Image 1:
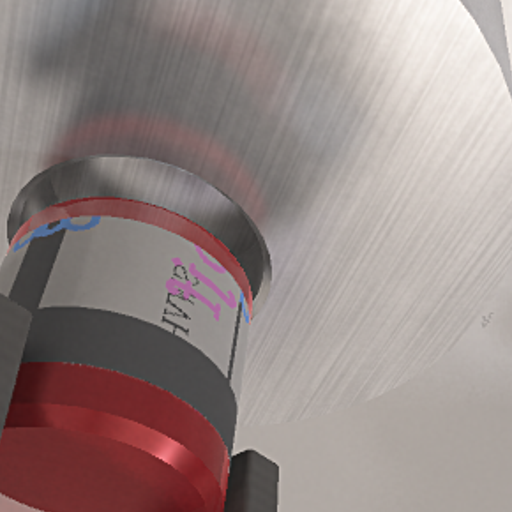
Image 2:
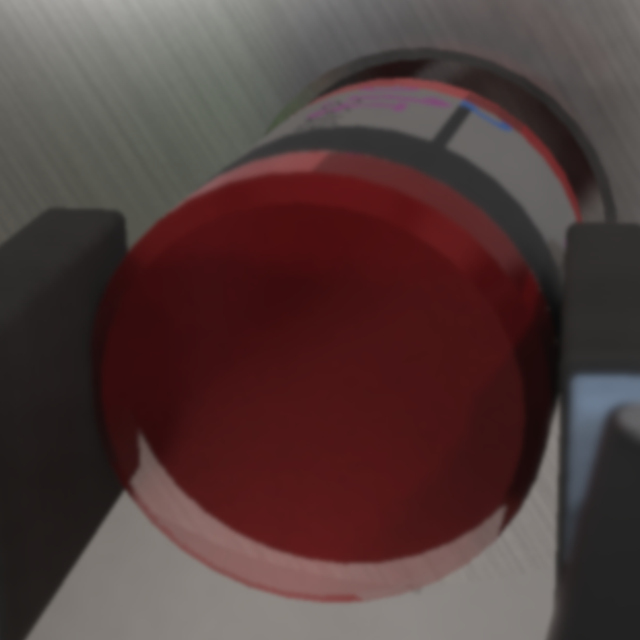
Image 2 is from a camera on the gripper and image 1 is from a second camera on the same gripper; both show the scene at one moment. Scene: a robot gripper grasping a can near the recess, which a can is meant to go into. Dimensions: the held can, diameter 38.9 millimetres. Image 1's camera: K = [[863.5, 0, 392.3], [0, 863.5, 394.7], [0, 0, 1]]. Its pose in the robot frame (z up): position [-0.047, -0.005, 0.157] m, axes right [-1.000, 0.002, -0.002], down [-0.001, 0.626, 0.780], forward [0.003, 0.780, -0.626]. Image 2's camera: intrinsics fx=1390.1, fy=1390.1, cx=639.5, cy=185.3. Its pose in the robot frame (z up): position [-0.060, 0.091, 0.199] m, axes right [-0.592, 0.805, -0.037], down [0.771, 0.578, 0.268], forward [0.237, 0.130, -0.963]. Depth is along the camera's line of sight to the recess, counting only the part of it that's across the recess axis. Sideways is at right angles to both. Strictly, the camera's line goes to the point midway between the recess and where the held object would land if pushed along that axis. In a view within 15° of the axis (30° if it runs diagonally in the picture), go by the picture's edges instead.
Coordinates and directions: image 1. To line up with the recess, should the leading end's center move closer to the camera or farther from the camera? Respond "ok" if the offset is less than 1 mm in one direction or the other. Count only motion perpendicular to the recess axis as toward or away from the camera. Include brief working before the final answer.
Image 1: leading end at [135, 284], recess at [142, 262]
Image 2: leading end at [413, 246], recess at [429, 234]
Let g be the gap along the axis, d the offset away from image 1's camera, and s the offset to the right in image 1
s ≈ -0.3 mm
In image 1 it looks 3.7 mm out along the axis: 0.71 g + 0.71 d = 3.7
In image 2 it looks -0.8 mm across the axis (right is positive): 0.88 d + 0.47 s = -0.8
Solving: g = 6.0 mm, d = -0.7 mm
=> ok
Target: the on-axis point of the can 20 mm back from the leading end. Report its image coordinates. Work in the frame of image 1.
[110, 377]
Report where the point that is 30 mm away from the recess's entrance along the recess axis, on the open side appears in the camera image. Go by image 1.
[105, 401]
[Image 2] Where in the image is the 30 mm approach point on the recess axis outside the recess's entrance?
[371, 330]
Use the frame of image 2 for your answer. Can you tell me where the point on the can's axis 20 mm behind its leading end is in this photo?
[373, 310]
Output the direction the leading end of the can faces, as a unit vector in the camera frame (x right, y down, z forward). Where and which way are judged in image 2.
[0.04, -0.27, 0.96]
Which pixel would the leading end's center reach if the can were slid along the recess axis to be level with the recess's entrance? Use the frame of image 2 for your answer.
[423, 230]
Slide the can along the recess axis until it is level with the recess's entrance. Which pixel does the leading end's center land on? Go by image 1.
[141, 259]
